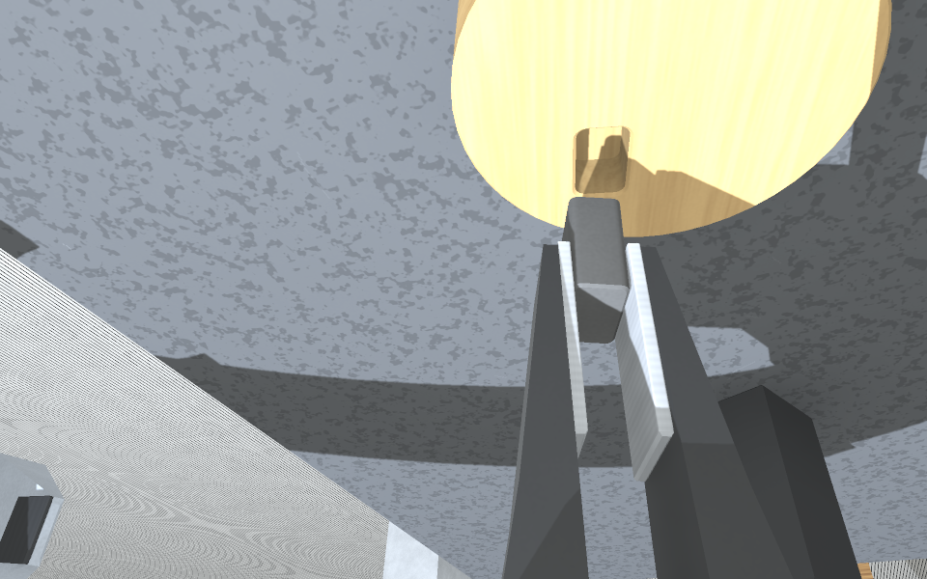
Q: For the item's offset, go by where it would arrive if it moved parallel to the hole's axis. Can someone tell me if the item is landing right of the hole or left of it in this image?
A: It's landing left of it.

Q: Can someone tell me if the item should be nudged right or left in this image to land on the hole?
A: It should be nudged right.

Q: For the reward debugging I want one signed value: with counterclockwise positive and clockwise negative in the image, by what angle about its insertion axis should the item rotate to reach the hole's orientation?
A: 7°

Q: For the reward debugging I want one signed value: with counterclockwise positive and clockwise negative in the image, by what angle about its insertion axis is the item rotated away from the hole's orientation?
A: -7°

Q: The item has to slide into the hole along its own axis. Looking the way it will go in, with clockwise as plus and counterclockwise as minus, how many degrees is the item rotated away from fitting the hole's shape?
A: +7°
